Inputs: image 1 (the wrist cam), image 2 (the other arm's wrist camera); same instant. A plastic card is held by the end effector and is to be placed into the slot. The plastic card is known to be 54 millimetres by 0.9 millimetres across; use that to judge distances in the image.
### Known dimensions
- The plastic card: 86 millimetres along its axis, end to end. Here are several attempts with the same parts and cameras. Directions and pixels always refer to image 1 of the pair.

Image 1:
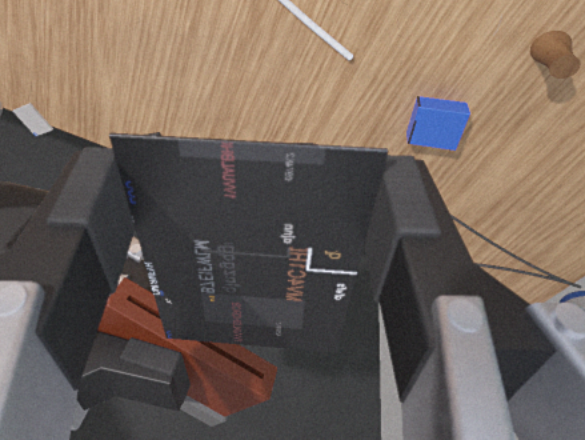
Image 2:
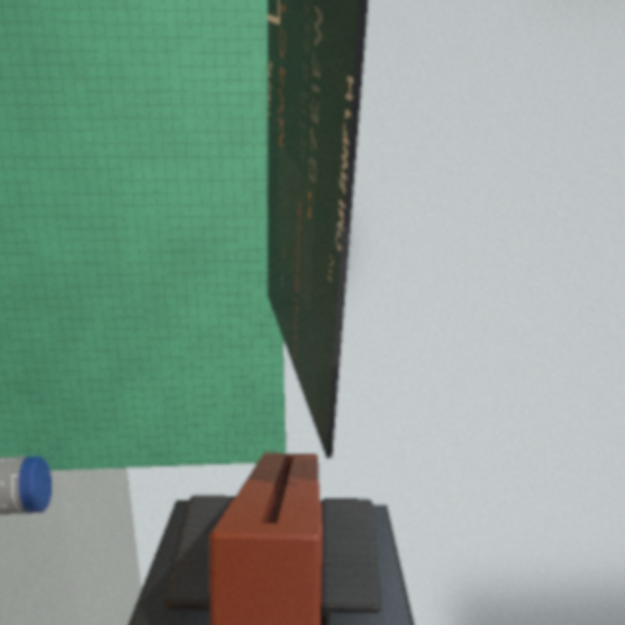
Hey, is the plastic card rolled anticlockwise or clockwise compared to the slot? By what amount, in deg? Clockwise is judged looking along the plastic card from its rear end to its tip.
Anticlockwise, 13°
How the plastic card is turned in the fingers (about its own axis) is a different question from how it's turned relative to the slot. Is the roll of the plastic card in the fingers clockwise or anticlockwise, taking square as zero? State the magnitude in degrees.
Clockwise, 3°
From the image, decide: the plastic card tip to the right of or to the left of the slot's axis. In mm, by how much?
Right, 11.5 mm
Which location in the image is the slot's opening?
(196, 337)
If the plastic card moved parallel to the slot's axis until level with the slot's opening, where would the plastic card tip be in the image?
(226, 358)
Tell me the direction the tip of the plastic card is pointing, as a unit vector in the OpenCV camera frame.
[0.00, 0.78, 0.63]

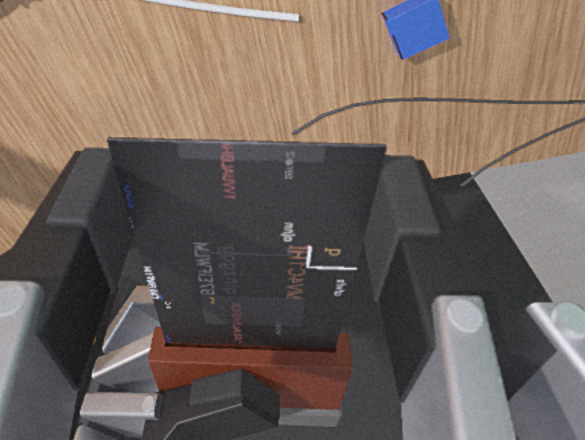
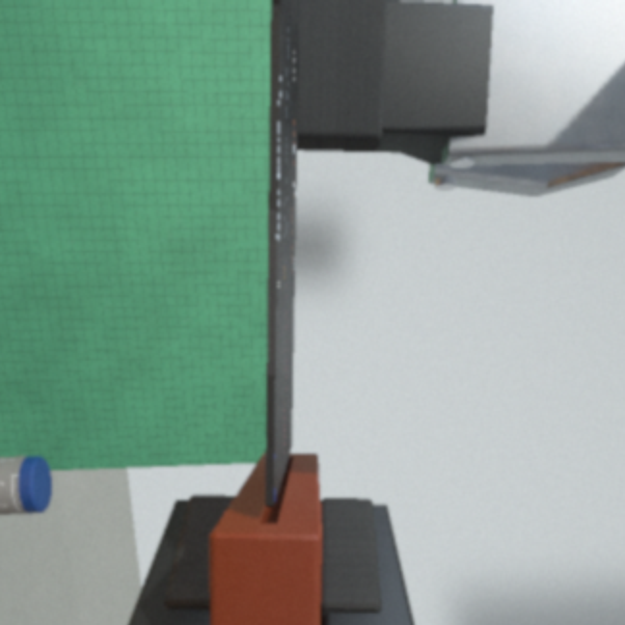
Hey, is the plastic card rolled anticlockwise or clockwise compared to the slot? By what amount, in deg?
0°
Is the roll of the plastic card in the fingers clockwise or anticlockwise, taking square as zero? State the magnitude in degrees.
0°
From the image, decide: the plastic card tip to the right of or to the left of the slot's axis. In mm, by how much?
0.0 mm
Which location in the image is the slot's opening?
(250, 346)
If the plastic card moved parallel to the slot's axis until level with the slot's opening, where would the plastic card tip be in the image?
(250, 346)
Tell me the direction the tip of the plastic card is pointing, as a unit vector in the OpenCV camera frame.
[0.00, 0.78, 0.63]

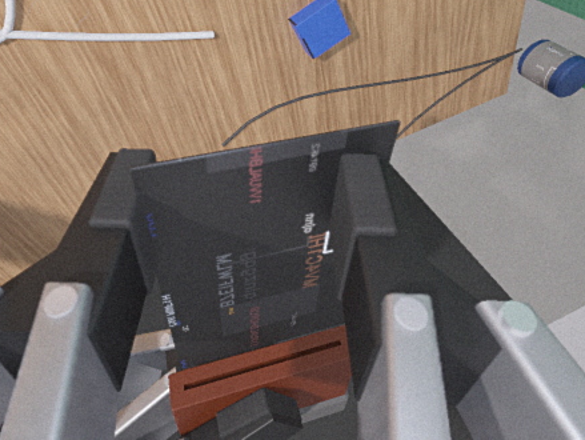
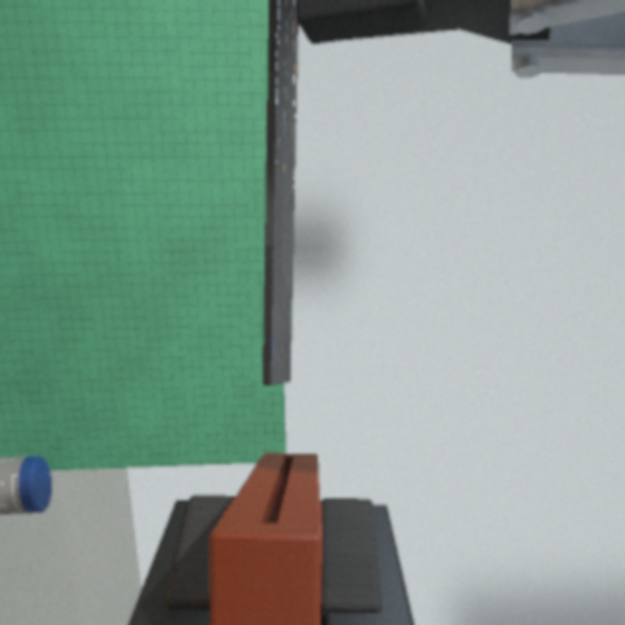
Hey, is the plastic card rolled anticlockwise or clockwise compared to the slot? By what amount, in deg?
0°
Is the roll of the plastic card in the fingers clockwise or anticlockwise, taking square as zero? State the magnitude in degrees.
Anticlockwise, 17°
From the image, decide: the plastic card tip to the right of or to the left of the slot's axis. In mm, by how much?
Left, 0.2 mm
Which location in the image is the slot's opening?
(265, 364)
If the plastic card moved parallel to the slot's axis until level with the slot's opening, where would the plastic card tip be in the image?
(264, 363)
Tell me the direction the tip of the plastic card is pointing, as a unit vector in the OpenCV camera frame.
[-0.01, 0.78, 0.63]
